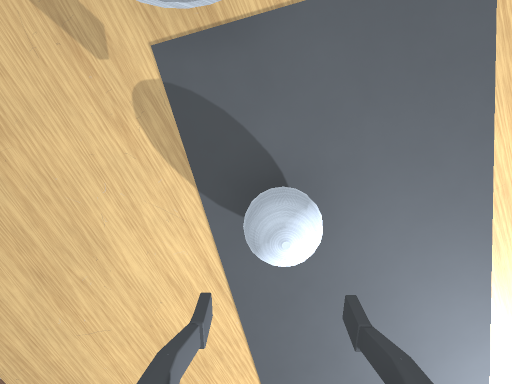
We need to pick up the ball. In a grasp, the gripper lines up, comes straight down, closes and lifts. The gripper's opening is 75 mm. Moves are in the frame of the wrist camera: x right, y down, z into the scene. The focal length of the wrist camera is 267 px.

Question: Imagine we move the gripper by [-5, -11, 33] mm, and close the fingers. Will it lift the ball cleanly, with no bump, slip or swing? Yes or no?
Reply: No

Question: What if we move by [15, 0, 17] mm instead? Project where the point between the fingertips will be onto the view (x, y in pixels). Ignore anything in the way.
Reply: [298, 294]

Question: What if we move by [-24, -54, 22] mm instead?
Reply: [238, 209]

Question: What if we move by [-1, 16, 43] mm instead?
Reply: [271, 302]

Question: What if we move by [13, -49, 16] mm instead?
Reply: [296, 217]

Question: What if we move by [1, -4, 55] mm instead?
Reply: [273, 269]

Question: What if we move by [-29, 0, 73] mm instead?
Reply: [235, 268]

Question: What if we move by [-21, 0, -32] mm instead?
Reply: [237, 335]

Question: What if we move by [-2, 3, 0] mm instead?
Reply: [273, 310]
